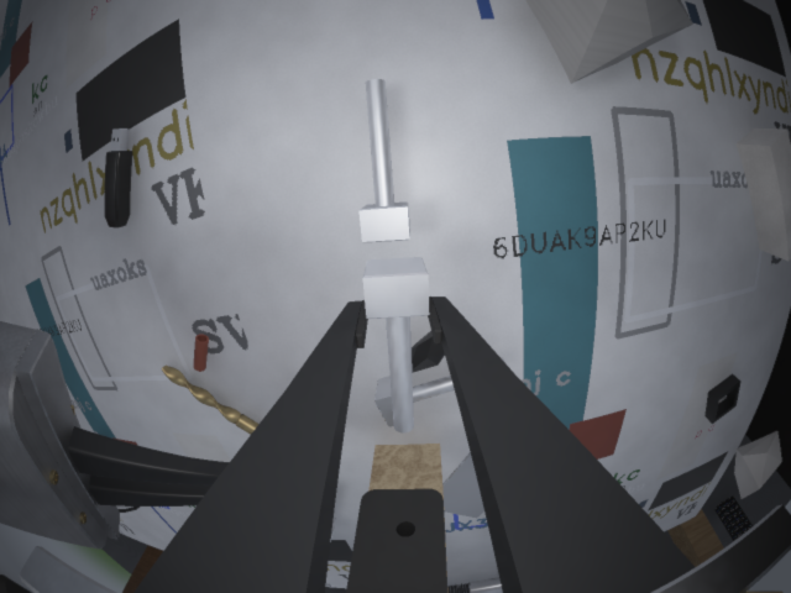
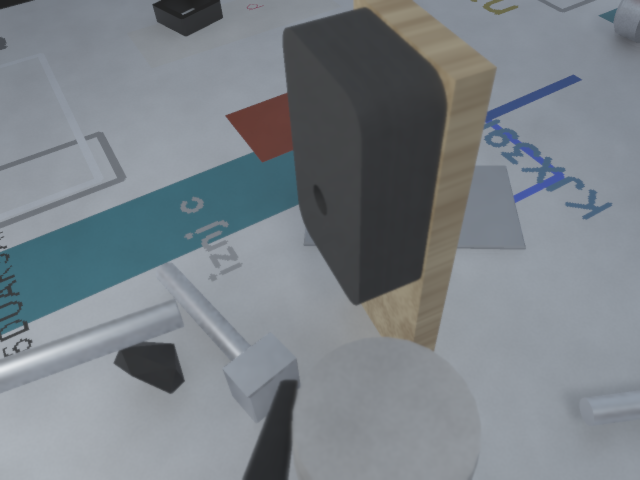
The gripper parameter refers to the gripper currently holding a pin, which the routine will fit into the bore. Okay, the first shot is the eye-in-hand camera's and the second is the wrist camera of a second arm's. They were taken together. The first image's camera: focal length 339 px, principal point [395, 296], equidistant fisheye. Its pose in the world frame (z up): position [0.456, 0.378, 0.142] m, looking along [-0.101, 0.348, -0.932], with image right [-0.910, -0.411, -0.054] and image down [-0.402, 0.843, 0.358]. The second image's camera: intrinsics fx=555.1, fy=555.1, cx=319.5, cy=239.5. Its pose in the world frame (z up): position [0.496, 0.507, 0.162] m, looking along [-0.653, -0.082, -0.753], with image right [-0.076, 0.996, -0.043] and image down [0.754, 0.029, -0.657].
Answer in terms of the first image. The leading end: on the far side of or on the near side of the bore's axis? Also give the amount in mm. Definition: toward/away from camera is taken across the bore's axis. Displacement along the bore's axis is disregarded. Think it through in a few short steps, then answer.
The first image: leading end at [403, 426], bore at [405, 529]
The second image: leading end at [179, 312], bore at [320, 200]
Let g be the gap along the axis, d the offset away from the first image's camera, and s the offset to the right in the first image
s ≈ 3.6 mm
In the first image it looks 39.3 mm out along the axis: 0.5 g + 0.87 d - 0.02 s = 39.3
In the second image it looks 43.0 mm out along the axis: 0.96 g + 0.17 d + 0.2 s = 43.0
Solving: g = 40.1 mm, d = 22.2 mm
Answer: Far side, 22.2 mm
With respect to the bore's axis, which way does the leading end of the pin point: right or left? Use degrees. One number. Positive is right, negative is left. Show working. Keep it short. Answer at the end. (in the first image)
Leading end at [403, 426]
50 mm back along its center line: [397, 305]
If it were straight, that would be at [392, 305]
The difference has a component of 4.3 px right
At about 3.24 px/mm, that's 4.3 / 3.24 = 1.3 mm
Its tail end leans asin(1.3 / 50) = 1° that way, so its leading end points left
Answer: -1
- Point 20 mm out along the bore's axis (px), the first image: [402, 503]
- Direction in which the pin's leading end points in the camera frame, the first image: [0.05, 0.93, 0.36]
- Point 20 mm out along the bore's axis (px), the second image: [240, 228]
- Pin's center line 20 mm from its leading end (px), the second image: [99, 340]
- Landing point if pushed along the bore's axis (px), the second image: [322, 257]
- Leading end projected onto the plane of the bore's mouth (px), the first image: [409, 487]
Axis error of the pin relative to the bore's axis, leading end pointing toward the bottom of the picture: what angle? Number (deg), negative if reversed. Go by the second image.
1
